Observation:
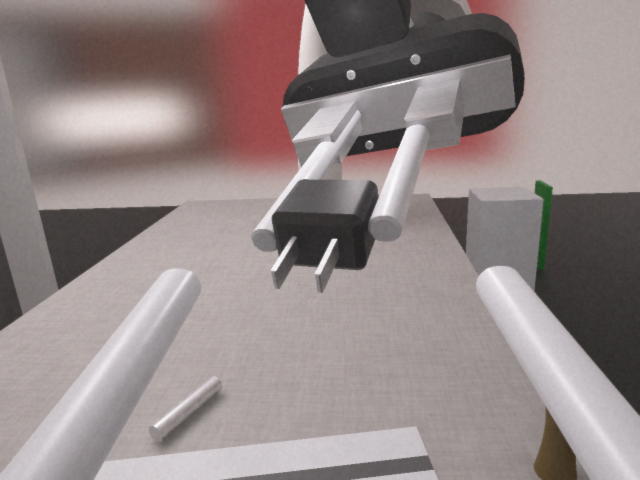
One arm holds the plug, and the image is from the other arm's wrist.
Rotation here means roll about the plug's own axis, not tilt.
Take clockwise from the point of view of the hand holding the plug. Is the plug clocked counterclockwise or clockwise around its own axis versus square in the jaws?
counterclockwise

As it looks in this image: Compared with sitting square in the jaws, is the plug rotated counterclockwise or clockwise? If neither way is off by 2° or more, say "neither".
clockwise

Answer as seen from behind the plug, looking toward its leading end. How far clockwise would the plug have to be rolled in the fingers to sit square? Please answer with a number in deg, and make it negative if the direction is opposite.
+9.9
